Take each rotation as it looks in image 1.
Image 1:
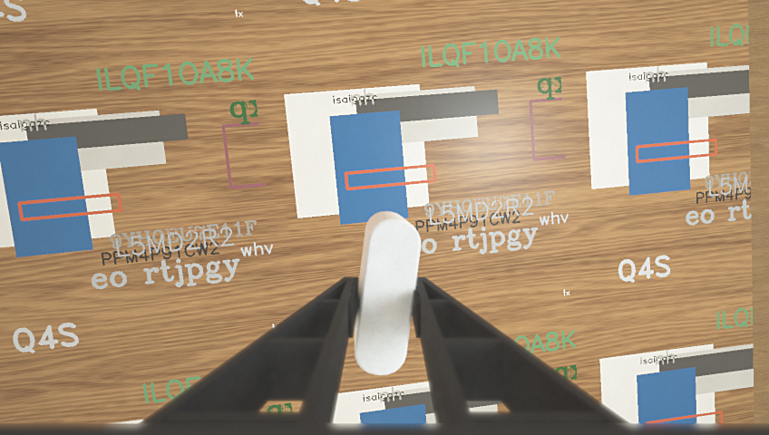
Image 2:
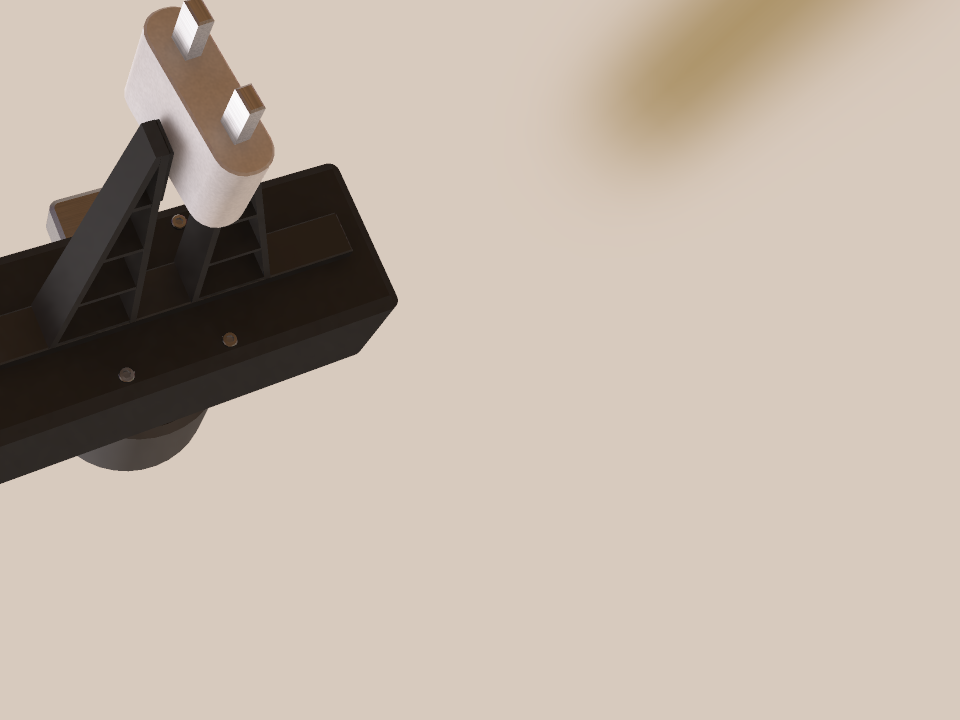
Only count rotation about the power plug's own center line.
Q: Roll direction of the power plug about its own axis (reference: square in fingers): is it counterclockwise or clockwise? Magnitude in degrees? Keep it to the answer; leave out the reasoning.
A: 7° clockwise
